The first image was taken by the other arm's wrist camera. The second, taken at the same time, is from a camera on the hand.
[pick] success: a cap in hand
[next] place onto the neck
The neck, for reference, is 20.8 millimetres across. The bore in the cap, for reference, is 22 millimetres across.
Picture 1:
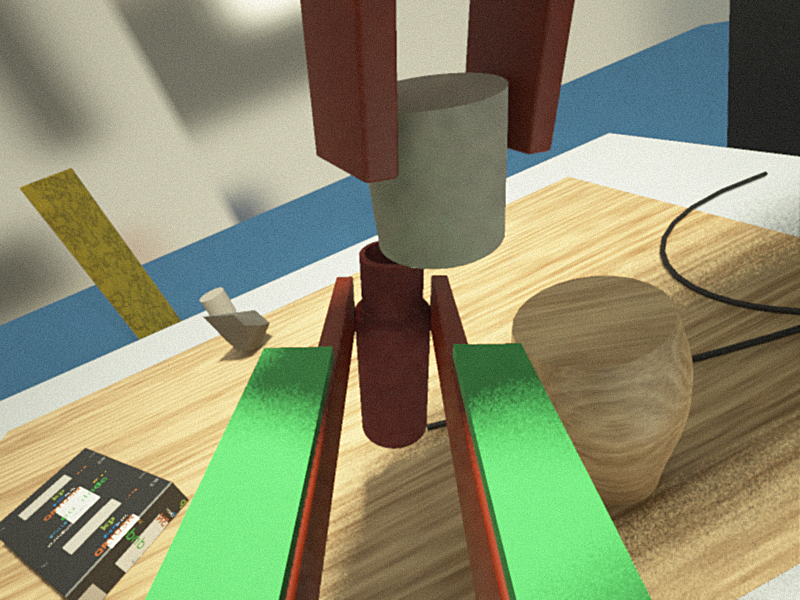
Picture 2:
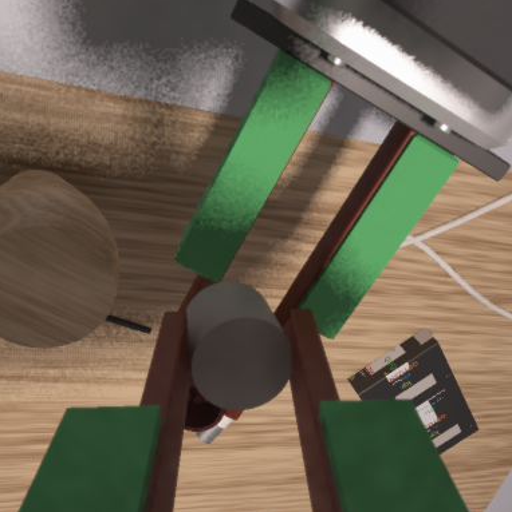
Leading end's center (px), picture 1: x=440, y=235
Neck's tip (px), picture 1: x=391, y=252
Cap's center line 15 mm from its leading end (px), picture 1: x=435, y=163
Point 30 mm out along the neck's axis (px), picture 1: x=390, y=154
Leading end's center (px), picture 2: x=227, y=323
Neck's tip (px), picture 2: x=196, y=407
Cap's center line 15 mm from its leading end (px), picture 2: x=235, y=344
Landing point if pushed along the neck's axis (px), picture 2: x=228, y=292
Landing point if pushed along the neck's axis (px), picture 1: x=436, y=334

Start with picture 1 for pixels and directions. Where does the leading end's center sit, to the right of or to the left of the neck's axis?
Right

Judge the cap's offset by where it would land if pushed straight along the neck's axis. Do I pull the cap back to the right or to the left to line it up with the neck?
left

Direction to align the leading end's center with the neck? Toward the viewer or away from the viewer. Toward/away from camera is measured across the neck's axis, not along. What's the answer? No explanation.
Away

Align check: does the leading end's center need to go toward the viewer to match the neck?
No

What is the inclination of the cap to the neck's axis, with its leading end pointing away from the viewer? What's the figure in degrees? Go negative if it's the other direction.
5.1

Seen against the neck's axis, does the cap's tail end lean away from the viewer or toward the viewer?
Toward

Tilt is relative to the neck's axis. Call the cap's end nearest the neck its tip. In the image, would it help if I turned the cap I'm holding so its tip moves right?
No

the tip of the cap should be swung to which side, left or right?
left

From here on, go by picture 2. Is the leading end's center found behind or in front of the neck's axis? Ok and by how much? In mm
In front, 44.1 mm
